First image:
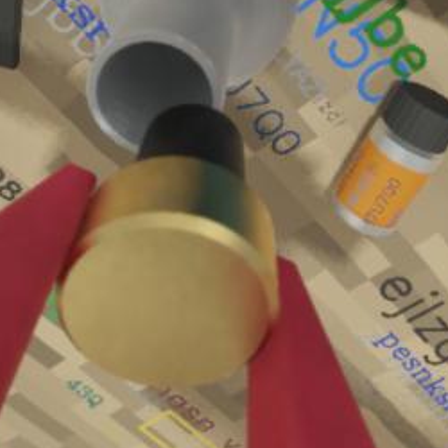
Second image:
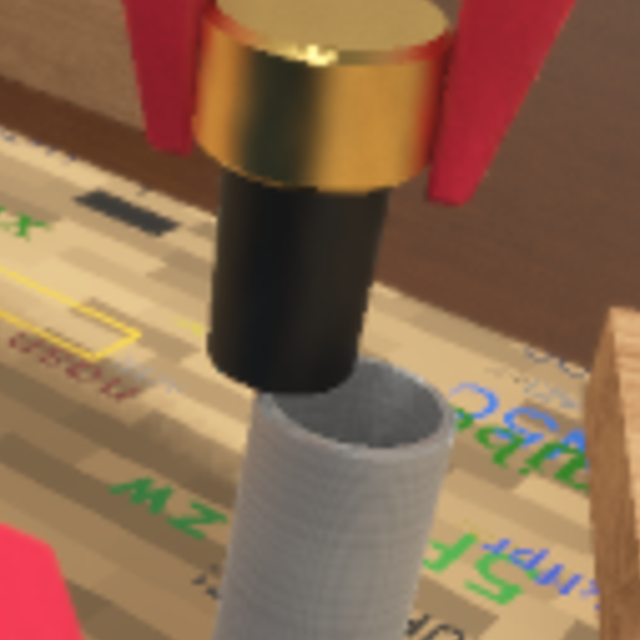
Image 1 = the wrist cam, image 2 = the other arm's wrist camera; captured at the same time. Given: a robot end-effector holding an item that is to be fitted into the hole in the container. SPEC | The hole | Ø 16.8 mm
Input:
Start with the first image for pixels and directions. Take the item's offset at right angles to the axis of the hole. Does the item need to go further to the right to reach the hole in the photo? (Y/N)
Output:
N

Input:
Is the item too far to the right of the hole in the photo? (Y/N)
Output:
Y

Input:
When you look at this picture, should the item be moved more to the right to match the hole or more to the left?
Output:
left

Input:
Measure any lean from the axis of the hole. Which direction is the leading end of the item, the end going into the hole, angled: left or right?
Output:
left

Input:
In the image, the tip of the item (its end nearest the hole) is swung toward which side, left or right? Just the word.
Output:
left

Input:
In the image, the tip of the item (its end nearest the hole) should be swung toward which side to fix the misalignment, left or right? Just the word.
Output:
right

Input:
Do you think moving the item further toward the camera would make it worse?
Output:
No

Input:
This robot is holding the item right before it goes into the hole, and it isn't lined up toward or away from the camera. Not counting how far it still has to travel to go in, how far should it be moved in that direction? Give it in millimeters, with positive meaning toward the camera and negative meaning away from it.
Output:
+6 mm

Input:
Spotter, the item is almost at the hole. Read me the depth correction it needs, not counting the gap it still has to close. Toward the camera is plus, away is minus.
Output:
+6 mm

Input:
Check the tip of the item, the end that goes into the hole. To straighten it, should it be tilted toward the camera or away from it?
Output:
Toward the camera

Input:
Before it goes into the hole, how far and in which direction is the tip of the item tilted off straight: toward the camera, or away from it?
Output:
2° away from the camera
